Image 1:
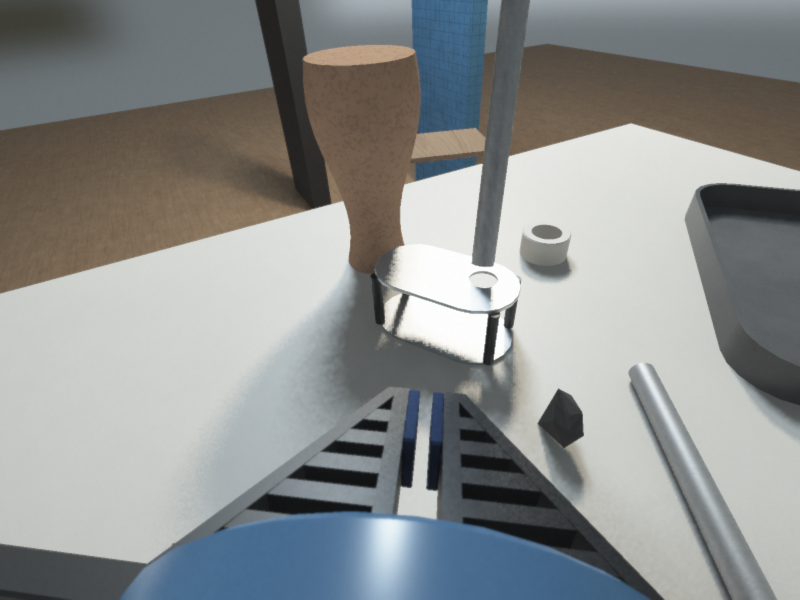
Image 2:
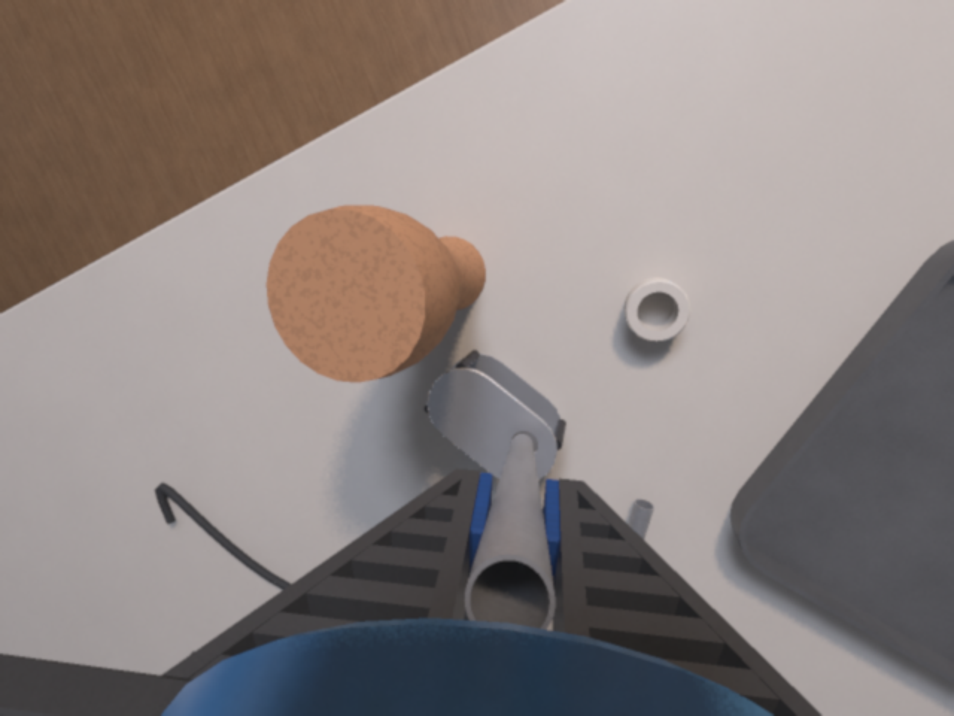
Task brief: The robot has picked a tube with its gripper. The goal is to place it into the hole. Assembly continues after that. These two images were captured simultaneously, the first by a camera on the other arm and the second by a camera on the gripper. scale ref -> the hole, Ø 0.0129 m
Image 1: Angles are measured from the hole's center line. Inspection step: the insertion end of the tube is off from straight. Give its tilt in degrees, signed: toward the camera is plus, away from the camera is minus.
19.3°
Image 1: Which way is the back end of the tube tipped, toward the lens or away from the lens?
Away from the lens
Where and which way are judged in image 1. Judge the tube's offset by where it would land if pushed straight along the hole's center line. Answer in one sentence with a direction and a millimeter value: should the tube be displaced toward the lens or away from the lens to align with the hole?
It should be displaced 2.0 mm toward the lens.
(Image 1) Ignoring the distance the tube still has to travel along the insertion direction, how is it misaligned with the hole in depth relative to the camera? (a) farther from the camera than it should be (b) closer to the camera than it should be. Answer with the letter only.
a
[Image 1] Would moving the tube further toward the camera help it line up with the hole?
Yes
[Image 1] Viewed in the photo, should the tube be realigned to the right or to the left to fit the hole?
Right
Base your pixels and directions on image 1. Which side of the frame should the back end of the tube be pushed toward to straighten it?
Left
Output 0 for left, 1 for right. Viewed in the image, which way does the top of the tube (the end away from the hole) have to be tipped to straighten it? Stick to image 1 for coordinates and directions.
0
